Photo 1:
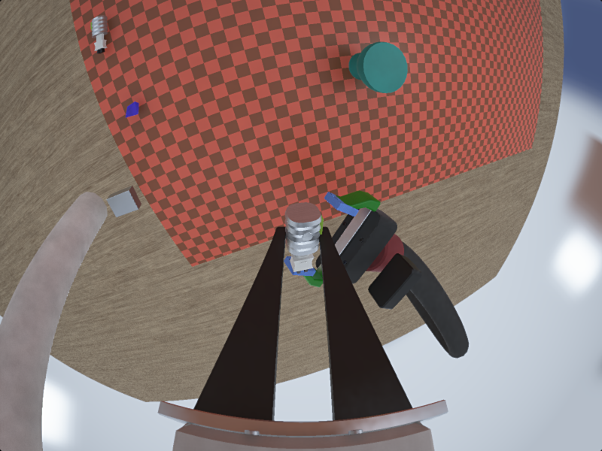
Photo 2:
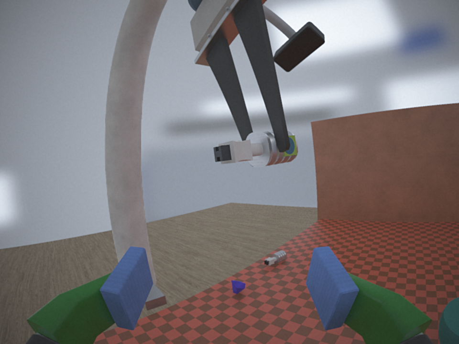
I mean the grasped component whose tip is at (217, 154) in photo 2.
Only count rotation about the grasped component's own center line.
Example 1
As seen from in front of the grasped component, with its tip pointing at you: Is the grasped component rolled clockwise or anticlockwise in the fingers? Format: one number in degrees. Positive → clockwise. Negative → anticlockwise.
15
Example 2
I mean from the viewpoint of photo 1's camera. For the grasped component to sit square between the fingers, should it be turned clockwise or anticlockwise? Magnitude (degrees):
Clockwise, 15°
